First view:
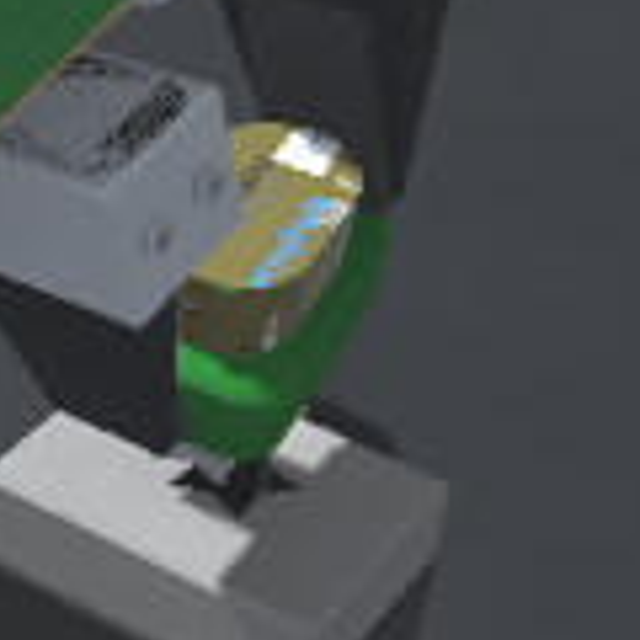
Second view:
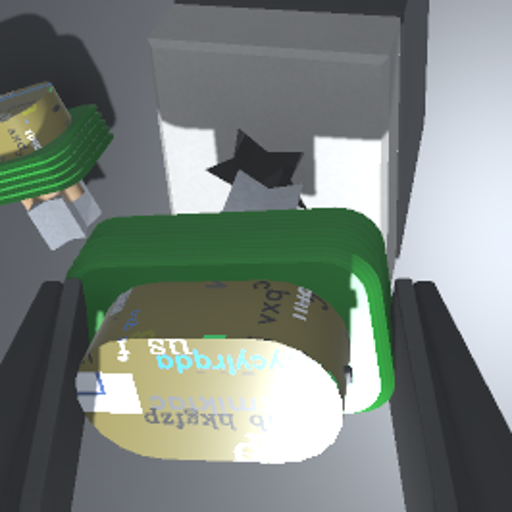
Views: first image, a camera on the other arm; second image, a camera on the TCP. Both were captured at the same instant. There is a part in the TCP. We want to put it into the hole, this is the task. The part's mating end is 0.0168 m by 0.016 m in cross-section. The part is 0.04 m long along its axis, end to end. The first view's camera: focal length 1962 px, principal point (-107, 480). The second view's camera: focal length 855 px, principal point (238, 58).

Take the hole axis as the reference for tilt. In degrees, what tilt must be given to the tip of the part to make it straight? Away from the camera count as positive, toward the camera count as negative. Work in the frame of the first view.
-6.8°

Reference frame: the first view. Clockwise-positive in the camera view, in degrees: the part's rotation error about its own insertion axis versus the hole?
-7.6°

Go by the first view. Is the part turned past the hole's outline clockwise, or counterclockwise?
counterclockwise

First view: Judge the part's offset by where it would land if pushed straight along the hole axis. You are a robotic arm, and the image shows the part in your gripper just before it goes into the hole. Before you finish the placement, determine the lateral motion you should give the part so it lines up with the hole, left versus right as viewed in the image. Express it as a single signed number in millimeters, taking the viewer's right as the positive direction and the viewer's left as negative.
+3.8 mm

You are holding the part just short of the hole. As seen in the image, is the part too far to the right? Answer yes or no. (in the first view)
No

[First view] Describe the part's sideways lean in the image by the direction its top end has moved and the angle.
Right, 2.8°

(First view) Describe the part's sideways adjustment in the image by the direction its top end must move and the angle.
Left, 2.8°

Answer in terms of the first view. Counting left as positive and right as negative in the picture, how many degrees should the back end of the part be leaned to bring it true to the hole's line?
2.8°
